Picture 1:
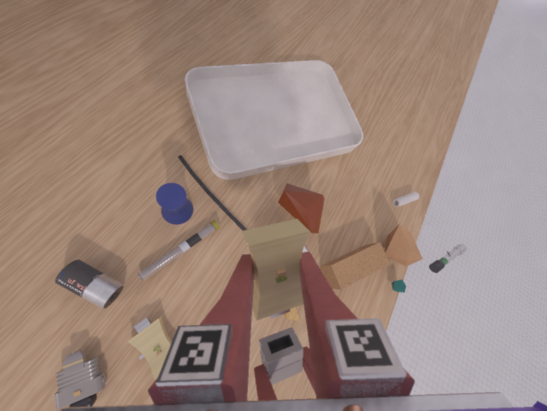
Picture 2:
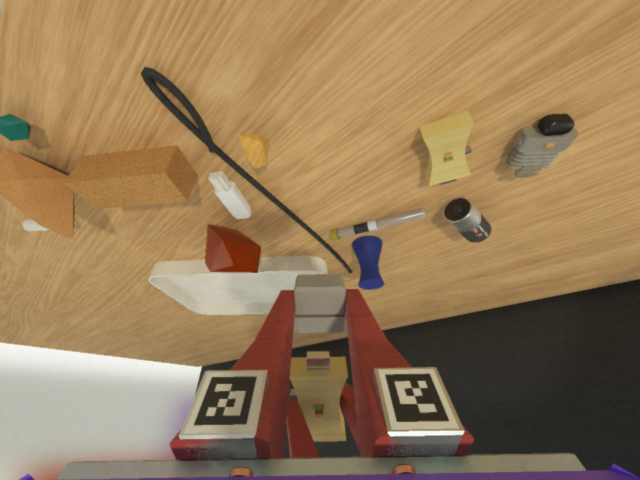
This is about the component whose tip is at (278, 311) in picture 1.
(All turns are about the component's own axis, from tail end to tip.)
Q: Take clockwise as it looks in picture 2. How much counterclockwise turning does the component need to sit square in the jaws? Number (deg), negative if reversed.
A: 20
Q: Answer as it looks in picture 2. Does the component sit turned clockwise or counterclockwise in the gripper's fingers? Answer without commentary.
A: Clockwise
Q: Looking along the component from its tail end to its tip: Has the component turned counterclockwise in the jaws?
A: Yes
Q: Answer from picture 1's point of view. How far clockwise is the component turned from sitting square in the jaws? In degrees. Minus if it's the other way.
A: -20
